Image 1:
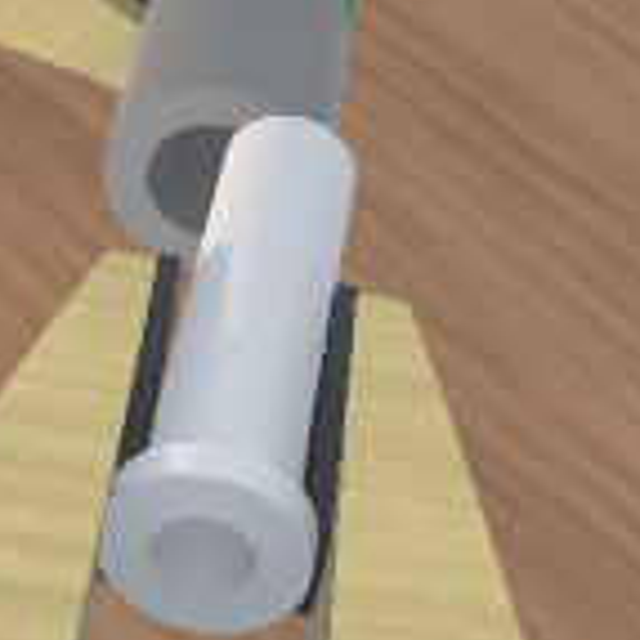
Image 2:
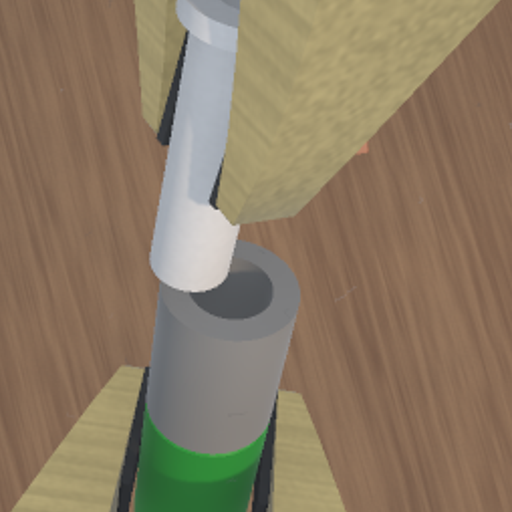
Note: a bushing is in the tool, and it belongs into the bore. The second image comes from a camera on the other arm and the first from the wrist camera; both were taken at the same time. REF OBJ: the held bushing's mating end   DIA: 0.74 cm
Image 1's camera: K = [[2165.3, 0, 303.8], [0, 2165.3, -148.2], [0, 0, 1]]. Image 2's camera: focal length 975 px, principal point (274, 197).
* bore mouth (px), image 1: (215, 182)
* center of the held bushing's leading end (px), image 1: (290, 168)
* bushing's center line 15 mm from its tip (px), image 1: (249, 351)
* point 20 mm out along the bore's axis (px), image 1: (163, 427)
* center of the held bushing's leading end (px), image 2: (189, 262)
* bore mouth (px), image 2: (230, 287)
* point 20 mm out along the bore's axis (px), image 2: (263, 109)
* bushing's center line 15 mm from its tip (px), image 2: (216, 136)
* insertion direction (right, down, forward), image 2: [-0.16, 0.75, 0.64]
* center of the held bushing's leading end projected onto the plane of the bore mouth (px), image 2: (189, 264)
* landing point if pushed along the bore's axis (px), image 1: (290, 165)

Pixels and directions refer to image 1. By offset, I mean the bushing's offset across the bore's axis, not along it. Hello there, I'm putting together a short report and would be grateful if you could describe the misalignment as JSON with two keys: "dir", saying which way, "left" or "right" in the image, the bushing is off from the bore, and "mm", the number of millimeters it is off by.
{"dir": "right", "mm": 4}

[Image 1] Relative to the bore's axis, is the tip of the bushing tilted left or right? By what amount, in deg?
2° right

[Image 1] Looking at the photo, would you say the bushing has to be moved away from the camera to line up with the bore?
Yes

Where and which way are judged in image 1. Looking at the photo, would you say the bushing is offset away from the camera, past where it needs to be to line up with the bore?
No

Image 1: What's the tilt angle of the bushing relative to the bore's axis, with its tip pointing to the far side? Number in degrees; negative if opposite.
-2

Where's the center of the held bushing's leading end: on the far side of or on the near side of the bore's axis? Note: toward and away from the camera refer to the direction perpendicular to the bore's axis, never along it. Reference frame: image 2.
far side

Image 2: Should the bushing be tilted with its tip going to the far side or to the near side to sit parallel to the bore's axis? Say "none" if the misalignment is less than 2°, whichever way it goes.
none
